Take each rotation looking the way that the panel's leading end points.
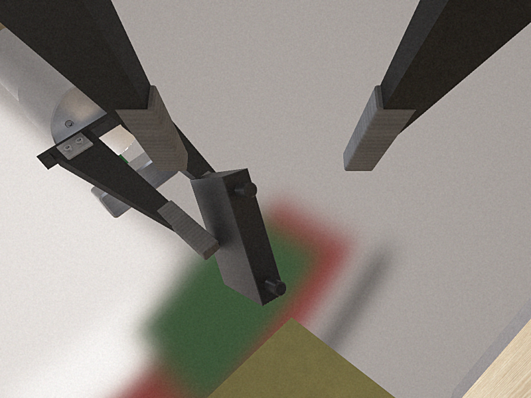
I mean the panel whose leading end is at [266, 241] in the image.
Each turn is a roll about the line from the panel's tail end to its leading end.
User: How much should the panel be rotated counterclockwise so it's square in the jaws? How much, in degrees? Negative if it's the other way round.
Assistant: -18.7
